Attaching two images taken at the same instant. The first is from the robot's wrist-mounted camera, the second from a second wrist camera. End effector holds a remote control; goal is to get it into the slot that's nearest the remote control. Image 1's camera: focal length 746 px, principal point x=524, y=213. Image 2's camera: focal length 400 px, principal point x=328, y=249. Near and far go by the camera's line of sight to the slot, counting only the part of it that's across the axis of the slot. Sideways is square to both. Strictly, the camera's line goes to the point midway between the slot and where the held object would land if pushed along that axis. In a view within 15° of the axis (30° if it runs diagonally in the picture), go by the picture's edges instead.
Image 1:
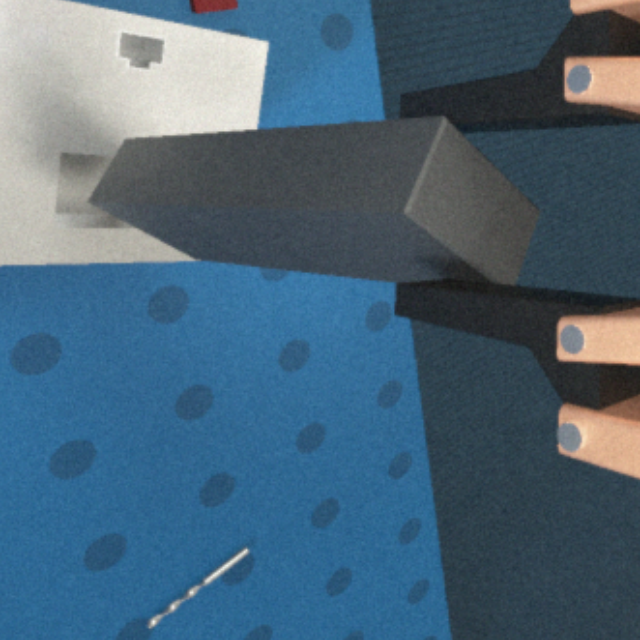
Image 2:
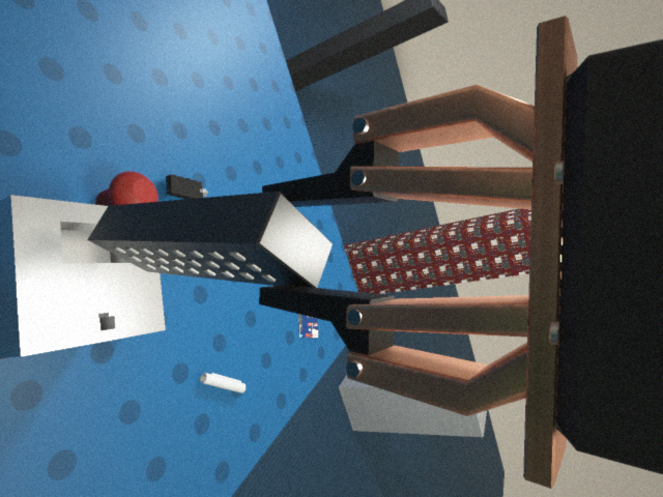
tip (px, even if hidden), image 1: x=160, y=201
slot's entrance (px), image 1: x=125, y=193
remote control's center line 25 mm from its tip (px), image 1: x=209, y=203
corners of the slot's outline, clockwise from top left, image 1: x=60, y=152, x=190, y=162, x=182, y=228, x=53, y=227
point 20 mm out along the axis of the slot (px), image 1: x=149, y=207
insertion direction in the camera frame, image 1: [-0.71, -0.23, 0.67]
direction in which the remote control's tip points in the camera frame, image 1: [-0.80, -0.03, 0.59]
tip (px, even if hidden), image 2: x=127, y=240
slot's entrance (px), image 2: x=97, y=243
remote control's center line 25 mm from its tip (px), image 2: x=153, y=240
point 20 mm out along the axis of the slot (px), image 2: x=118, y=236
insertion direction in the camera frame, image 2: [-0.85, 0.18, 0.49]
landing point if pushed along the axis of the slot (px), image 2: x=97, y=249
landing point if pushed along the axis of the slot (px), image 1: x=127, y=182
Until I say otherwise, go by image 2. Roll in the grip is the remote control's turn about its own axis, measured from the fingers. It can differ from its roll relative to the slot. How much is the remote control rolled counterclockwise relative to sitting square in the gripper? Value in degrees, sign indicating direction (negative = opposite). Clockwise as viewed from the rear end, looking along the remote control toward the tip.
-28
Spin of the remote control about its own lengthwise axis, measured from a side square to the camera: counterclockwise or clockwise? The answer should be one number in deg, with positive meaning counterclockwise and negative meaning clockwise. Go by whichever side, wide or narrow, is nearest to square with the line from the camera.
-29
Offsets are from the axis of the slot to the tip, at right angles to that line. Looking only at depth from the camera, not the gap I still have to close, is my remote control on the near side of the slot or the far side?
It's on the near side.
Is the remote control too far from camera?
No
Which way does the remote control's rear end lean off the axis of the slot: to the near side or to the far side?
near side
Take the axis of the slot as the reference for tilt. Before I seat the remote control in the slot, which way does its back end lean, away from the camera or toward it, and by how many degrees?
Toward the camera, by 10 degrees.
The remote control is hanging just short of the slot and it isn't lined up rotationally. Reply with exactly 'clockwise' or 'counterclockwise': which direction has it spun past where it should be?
clockwise
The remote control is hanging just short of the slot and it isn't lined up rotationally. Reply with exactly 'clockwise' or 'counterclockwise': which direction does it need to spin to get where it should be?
counterclockwise
